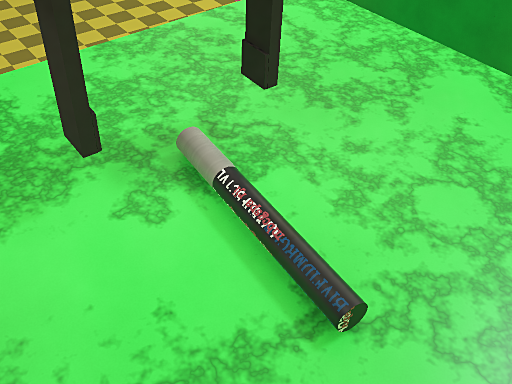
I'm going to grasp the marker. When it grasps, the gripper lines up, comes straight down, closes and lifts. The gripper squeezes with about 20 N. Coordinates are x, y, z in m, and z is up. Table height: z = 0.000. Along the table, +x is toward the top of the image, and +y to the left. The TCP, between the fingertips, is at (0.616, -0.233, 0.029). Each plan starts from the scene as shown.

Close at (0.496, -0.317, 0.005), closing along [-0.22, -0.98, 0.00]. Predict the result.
A finger catches its edge, and pushes it aside.

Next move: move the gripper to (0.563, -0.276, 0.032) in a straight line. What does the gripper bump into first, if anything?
Nothing

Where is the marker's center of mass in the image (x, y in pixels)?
(257, 214)

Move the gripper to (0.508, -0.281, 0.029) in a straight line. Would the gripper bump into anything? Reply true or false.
false

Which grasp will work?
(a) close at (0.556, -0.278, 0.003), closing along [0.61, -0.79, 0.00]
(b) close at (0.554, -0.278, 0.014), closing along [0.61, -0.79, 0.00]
(a)

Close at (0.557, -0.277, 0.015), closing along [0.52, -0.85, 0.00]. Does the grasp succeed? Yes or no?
No

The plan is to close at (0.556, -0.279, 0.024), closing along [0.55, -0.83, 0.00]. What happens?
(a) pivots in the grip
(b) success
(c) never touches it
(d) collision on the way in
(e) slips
c

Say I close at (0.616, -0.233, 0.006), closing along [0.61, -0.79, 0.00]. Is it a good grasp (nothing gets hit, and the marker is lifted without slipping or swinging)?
Yes

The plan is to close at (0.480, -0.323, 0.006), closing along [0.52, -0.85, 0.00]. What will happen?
The fingers miss it, and close on air.

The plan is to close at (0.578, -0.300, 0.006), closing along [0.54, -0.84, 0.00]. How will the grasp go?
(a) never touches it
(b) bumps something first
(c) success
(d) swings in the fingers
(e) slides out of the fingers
c

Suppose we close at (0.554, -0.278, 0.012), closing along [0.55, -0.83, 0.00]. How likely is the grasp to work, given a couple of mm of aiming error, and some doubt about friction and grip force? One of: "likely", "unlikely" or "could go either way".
could go either way

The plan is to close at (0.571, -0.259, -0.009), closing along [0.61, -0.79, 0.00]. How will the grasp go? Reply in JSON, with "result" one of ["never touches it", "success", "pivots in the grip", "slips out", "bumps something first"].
{"result": "bumps something first"}
